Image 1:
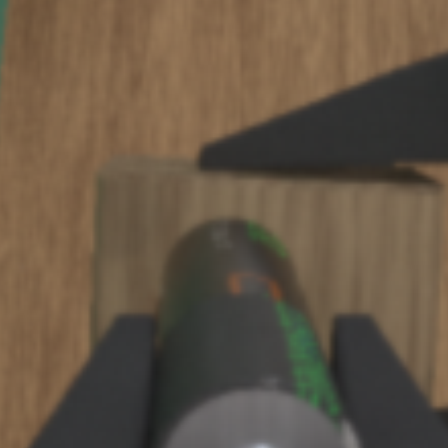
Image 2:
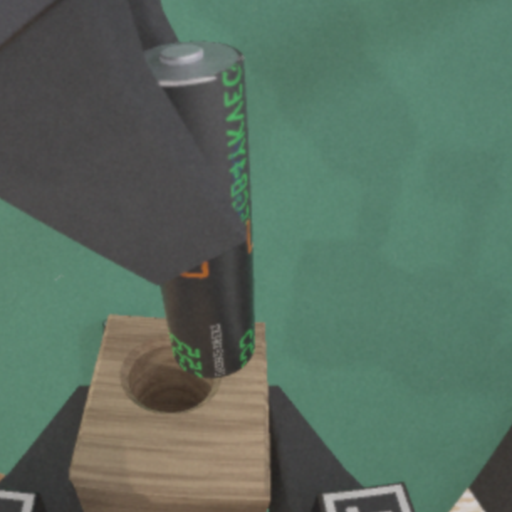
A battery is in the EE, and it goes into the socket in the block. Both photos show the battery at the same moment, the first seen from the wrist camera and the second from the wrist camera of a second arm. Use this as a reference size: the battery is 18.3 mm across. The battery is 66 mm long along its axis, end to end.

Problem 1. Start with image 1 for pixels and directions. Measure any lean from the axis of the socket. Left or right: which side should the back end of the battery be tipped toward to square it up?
Left

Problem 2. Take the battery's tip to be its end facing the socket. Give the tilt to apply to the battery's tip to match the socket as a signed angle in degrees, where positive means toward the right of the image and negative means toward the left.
+2°

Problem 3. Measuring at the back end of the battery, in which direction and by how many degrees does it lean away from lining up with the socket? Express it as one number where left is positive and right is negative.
-2°

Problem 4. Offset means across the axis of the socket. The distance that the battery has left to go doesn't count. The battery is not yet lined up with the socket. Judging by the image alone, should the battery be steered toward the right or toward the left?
Toward the left

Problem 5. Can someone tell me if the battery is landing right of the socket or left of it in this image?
It's landing right of it.

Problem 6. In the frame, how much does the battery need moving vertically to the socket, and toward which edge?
9.7 mm, toward the bottom edge

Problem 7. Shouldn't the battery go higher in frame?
No

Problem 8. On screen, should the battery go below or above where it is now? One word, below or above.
below

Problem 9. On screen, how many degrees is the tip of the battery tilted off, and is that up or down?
6°, up

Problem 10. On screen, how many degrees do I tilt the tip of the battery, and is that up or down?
6°, down
